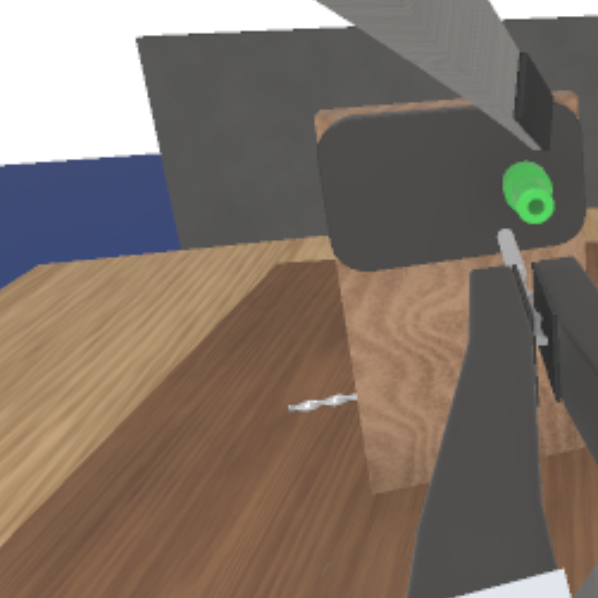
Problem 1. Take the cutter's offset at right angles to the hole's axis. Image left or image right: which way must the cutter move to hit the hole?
Image right
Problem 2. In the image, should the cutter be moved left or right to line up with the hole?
Right
